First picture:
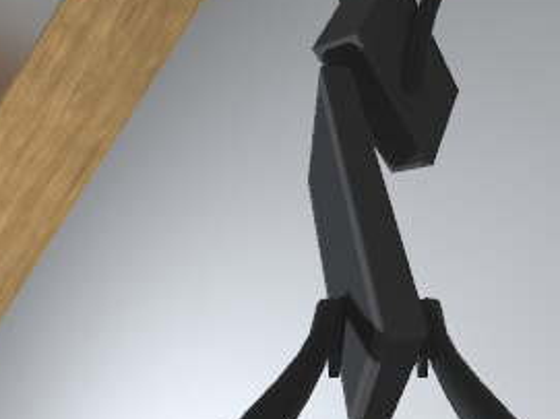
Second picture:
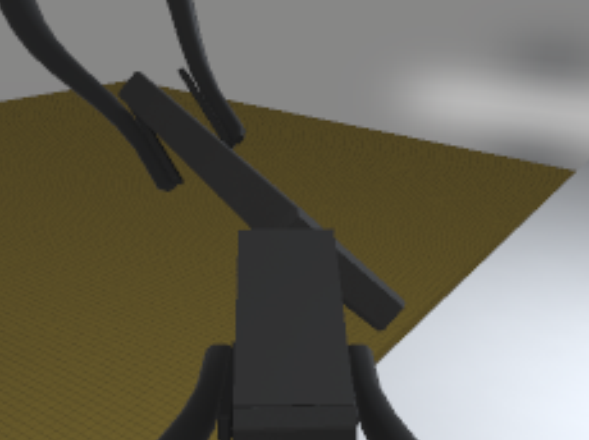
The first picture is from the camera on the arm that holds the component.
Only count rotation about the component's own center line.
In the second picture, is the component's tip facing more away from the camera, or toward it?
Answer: toward
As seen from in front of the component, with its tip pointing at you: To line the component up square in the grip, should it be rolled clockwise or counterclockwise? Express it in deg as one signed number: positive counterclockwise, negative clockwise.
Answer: -11
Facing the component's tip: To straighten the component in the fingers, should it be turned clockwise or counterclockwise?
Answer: clockwise
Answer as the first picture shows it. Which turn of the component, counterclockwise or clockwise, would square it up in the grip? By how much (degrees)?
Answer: counterclockwise, 11°
